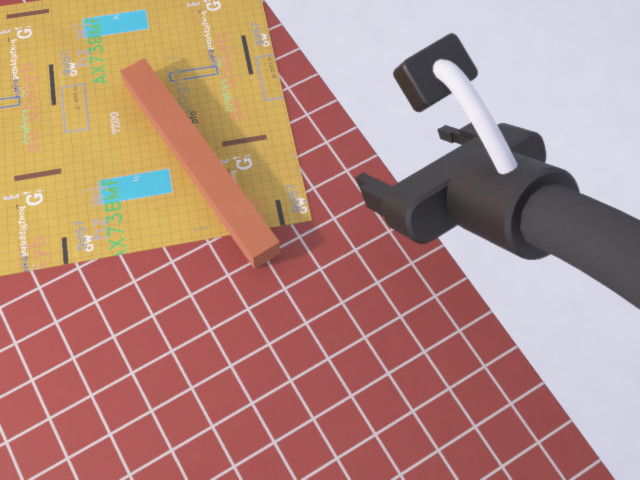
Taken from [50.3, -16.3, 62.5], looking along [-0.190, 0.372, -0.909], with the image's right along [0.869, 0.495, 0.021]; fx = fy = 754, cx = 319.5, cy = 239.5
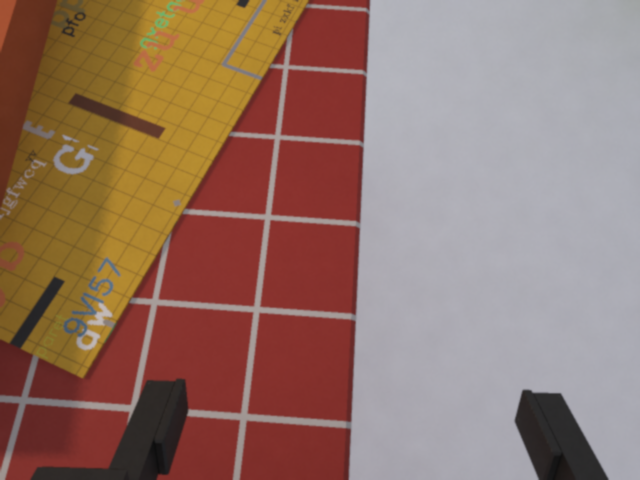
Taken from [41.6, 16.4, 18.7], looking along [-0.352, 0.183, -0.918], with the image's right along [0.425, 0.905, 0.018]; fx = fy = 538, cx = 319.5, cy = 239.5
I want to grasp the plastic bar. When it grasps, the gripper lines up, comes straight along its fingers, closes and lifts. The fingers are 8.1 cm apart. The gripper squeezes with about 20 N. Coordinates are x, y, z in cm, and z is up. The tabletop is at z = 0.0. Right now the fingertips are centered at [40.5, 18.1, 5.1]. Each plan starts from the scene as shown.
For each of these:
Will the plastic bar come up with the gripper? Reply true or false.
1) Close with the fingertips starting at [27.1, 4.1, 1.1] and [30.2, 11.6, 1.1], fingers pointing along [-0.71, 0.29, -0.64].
true
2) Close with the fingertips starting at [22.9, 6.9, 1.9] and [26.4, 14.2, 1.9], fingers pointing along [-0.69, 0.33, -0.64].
true
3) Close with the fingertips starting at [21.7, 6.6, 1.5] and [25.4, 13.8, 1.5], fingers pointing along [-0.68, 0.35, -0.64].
true
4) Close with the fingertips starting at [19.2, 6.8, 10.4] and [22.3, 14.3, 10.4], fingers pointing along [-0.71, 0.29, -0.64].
false
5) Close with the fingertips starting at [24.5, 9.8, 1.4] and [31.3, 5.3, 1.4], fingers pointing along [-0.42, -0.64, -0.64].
false
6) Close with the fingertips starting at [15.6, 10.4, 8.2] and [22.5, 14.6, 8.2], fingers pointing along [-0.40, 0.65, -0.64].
false
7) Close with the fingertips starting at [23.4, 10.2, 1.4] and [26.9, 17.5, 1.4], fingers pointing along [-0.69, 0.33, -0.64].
false
